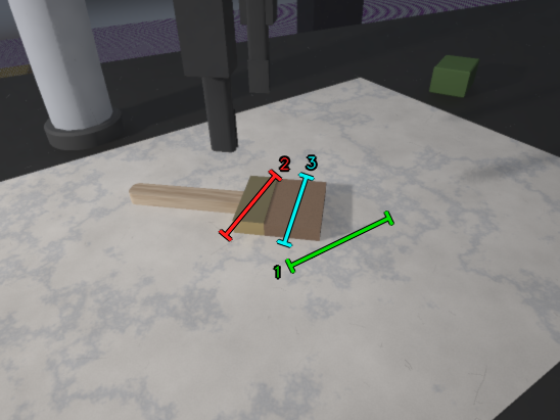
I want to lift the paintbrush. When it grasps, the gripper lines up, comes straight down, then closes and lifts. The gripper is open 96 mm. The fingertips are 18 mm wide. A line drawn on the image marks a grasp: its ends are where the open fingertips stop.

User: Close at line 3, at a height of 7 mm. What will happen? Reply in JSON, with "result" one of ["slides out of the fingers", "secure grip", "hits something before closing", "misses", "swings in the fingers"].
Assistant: {"result": "secure grip"}
